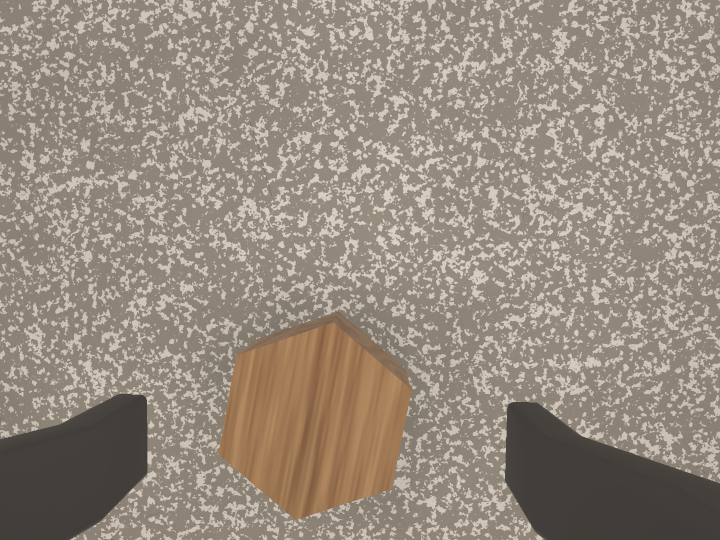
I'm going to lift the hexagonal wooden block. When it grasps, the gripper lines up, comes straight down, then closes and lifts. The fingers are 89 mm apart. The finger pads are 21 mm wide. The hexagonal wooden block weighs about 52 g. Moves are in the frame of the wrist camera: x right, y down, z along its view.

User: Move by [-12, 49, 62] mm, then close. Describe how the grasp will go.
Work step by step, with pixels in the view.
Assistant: Open fingertips: [187, 507] and [422, 513]
Their height above the table: 11 mm
Way in: clear.
The fingers overlap it by 16 mm from their tips.
They only catch its edge, so the first finger pushes it aside.
Answer: A finger catches its edge, and pushes it aside.

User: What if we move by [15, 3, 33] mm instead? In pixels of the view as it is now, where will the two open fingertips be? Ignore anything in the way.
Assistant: [240, 410] and [522, 416]

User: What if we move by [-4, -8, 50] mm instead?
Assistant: [199, 365] and [452, 370]

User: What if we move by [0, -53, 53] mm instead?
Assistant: [212, 238] and [460, 241]
